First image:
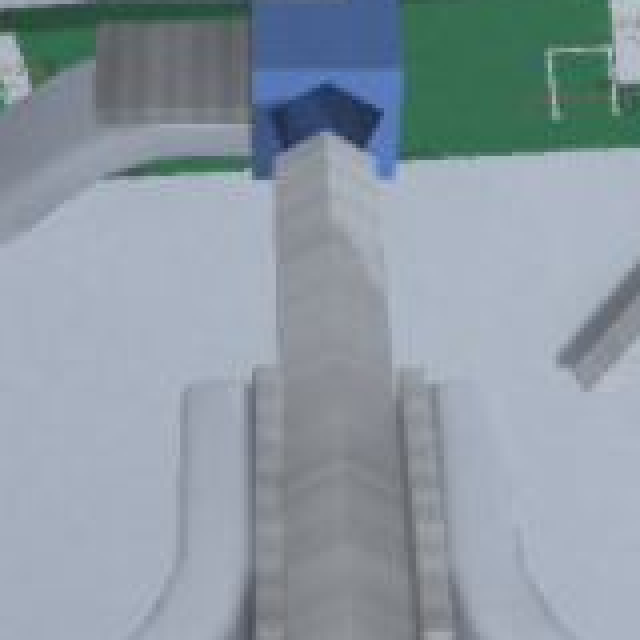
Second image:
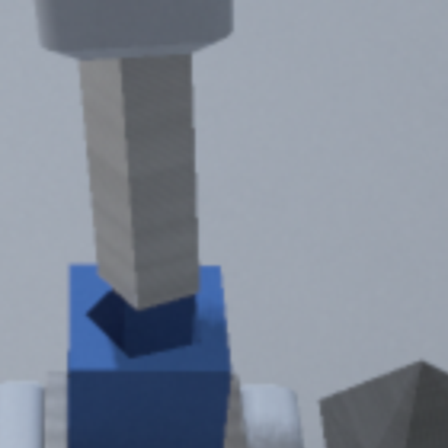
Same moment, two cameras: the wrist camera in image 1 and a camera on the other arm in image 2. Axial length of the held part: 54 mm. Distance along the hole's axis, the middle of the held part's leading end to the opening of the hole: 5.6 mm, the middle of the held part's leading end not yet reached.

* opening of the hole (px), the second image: (147, 315)
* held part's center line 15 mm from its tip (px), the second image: (144, 135)
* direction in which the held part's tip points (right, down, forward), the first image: [0.03, -0.63, 0.78]
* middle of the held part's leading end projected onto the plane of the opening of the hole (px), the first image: (321, 127)
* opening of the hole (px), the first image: (325, 125)
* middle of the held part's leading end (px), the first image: (324, 171)
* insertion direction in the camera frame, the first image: [0.02, -0.70, 0.72]
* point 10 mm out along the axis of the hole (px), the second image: (152, 230)
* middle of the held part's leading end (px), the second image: (153, 271)
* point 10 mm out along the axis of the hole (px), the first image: (329, 206)
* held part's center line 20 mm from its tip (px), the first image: (332, 332)
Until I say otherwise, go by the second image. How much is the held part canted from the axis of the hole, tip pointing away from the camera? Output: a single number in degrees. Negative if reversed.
1
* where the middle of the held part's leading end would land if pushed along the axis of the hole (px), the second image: (150, 318)
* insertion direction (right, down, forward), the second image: [0.00, 0.78, 0.63]
